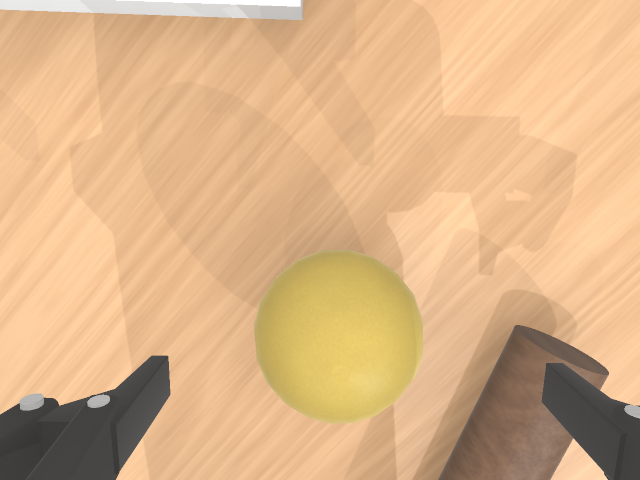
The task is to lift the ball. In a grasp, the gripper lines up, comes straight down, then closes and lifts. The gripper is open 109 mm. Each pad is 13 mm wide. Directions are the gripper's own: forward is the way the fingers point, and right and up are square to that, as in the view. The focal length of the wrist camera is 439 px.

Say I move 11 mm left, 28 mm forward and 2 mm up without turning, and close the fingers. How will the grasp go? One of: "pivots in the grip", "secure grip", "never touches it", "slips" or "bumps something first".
secure grip

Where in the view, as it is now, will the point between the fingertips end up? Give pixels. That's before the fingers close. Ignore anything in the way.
[319, 333]

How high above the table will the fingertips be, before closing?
25 mm

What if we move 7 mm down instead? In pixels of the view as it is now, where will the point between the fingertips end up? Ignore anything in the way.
[355, 402]

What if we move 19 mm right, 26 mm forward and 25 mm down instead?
[400, 408]

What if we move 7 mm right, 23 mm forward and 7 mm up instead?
[372, 327]

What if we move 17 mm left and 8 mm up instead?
[298, 352]
